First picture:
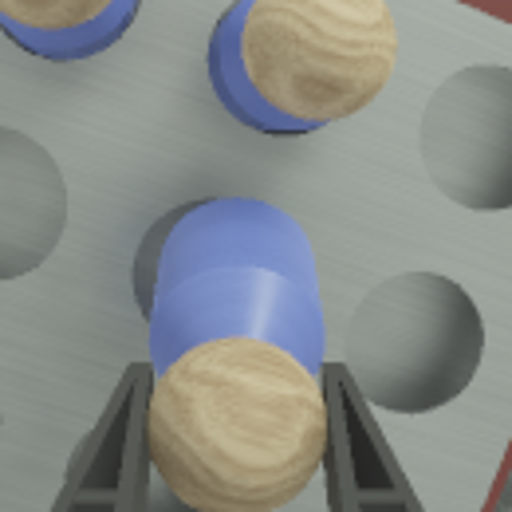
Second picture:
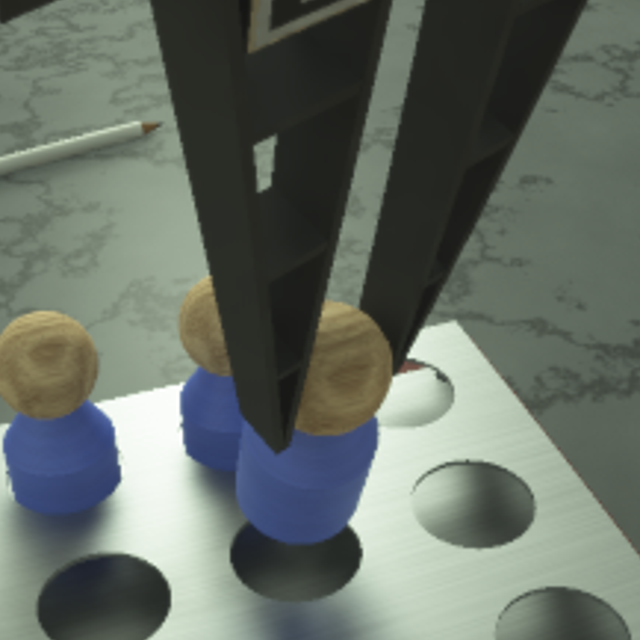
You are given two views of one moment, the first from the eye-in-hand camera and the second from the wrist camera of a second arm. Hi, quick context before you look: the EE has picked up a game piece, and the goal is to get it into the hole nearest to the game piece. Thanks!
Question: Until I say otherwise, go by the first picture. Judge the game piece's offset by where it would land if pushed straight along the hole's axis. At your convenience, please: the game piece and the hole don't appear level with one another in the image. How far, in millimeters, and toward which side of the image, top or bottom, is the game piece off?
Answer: Toward the top, 3.8 mm
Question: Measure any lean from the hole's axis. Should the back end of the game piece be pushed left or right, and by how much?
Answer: Right, 6°
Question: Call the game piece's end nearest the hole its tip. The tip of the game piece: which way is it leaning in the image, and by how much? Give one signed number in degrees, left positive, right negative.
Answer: -6°
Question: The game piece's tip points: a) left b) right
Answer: b
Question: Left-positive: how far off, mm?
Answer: -3.7 mm
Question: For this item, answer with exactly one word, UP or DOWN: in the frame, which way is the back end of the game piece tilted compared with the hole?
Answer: DOWN
